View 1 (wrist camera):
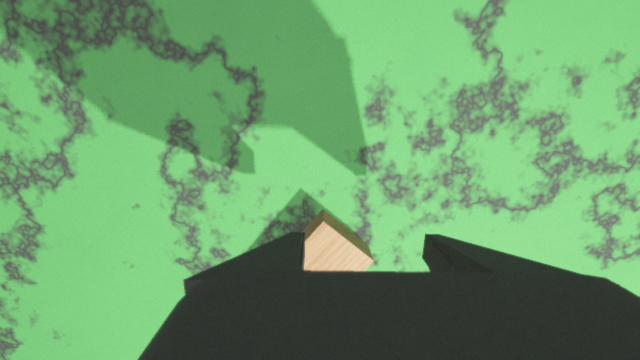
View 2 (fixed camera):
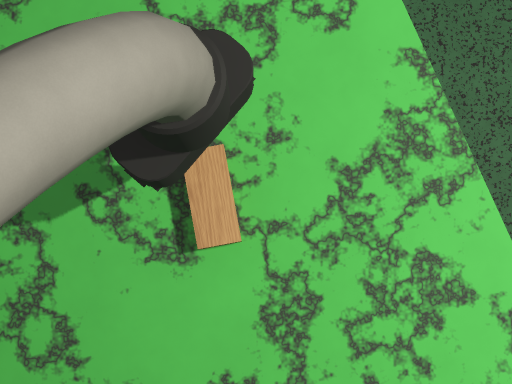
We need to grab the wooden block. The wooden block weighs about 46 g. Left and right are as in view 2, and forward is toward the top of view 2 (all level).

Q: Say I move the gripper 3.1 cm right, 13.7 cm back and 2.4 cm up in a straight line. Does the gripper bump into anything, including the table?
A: No.
